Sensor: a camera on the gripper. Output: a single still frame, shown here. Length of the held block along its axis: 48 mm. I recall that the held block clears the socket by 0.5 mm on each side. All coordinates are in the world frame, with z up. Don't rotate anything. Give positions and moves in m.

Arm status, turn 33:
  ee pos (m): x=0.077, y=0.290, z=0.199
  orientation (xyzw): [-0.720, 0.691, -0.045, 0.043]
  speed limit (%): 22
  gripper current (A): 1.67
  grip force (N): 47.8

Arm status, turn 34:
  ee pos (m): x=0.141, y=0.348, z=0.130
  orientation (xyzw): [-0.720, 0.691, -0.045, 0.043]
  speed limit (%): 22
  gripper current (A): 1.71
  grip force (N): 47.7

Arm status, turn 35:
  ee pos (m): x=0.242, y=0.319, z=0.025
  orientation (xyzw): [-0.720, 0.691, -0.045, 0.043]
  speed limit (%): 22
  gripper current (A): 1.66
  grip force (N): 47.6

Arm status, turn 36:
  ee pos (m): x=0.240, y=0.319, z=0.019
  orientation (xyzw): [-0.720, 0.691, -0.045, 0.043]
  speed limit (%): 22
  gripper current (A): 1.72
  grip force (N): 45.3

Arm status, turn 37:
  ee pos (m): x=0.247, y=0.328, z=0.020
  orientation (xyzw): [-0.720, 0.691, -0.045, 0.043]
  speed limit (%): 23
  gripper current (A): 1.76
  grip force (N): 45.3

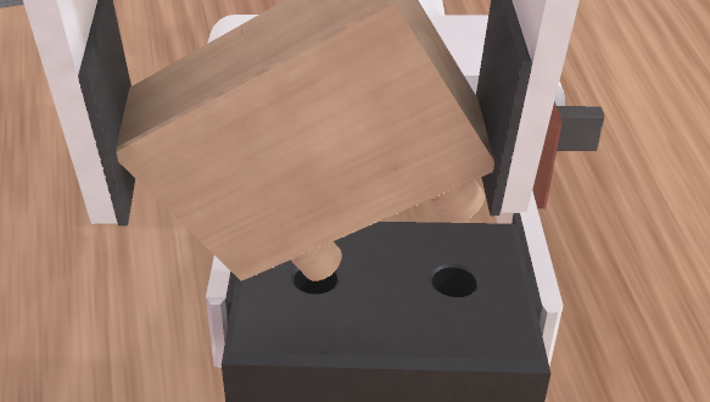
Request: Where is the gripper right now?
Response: x=0.247, y=0.328, z=0.020
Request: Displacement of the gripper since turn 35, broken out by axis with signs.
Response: x=0.005, y=0.009, z=-0.005
